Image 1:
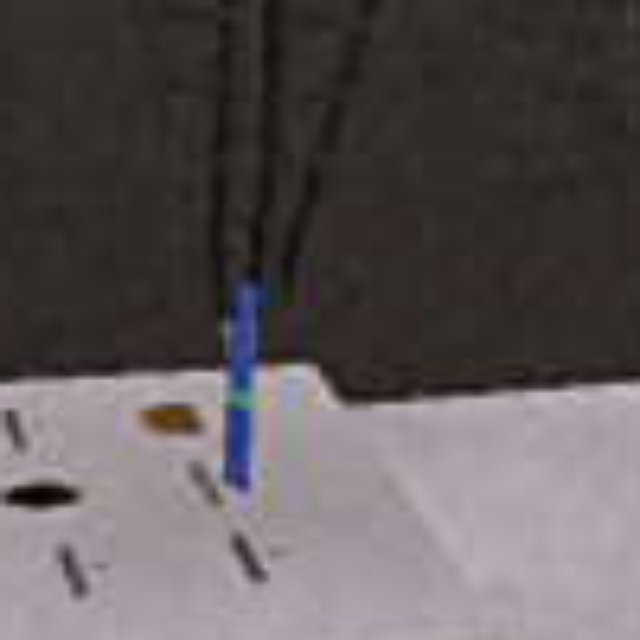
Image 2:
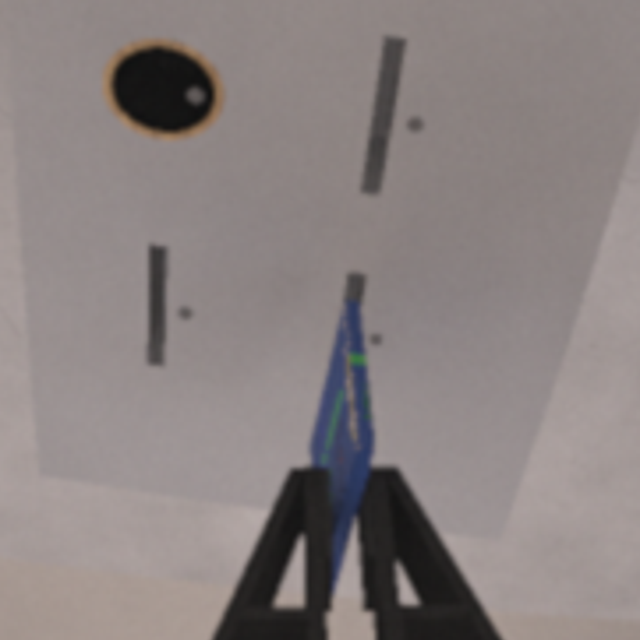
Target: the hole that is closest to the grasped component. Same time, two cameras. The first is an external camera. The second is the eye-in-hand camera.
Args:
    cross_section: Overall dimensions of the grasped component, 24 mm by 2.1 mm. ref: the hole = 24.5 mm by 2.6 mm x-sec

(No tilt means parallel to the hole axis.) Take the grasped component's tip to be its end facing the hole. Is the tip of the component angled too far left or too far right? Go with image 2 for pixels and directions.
Too far left

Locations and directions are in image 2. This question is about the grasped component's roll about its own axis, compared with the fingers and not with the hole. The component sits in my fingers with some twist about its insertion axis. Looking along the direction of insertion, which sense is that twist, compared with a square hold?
Clockwise

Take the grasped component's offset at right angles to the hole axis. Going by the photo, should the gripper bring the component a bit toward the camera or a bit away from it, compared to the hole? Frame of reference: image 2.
A bit away from the camera, 3.0 mm.

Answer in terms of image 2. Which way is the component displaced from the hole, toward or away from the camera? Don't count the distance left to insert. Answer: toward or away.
toward

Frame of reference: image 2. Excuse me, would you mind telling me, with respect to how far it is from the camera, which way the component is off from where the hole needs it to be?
Too near the camera

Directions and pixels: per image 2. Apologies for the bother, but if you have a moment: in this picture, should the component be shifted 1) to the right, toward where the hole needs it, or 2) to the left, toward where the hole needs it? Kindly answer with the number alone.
1

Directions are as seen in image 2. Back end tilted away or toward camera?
toward

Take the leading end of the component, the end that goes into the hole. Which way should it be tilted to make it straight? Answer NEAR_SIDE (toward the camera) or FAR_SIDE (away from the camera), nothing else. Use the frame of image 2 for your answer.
NEAR_SIDE

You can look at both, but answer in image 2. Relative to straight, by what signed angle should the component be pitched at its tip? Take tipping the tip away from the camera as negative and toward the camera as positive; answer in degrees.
+14°

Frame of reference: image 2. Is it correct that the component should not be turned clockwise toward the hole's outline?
Yes
